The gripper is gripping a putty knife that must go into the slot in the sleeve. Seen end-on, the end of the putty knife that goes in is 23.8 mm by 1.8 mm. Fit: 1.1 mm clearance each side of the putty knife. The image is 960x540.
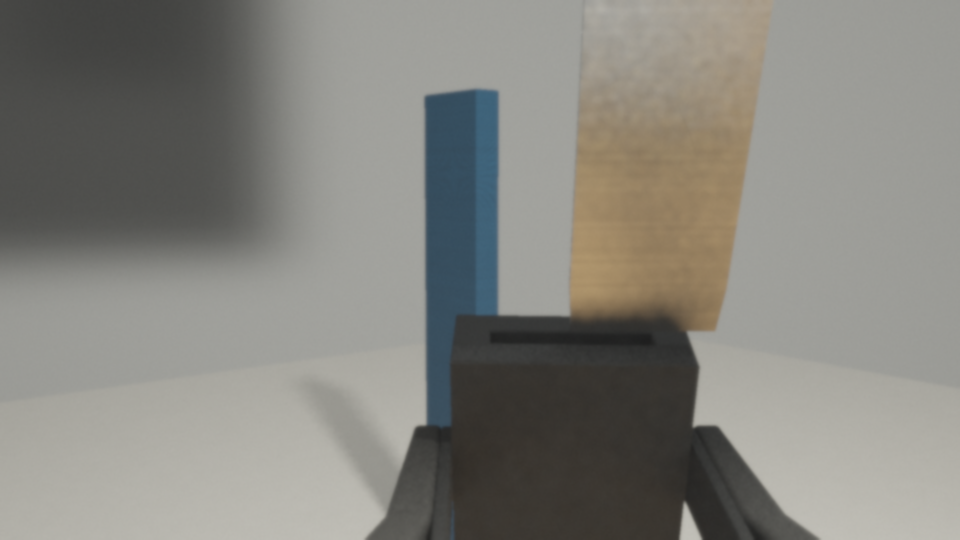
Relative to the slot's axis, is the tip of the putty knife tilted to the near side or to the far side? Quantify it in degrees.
6.4 degrees to the far side
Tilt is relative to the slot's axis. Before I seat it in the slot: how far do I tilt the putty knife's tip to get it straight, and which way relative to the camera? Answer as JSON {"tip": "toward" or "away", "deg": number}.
{"tip": "toward", "deg": 6.4}
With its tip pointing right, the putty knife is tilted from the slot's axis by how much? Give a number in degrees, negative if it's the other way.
-0.9
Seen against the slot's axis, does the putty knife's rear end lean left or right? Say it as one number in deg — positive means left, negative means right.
-0.9
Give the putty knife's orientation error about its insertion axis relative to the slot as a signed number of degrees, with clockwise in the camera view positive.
-1.5°
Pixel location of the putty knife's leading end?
(642, 329)
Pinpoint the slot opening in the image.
(571, 337)
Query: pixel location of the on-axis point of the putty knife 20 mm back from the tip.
(654, 217)
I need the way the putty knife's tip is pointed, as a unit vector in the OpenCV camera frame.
[0.01, 0.86, 0.52]
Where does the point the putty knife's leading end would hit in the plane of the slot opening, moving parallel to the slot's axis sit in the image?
(641, 338)
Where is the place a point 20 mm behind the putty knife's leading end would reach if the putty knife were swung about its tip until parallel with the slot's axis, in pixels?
(652, 211)
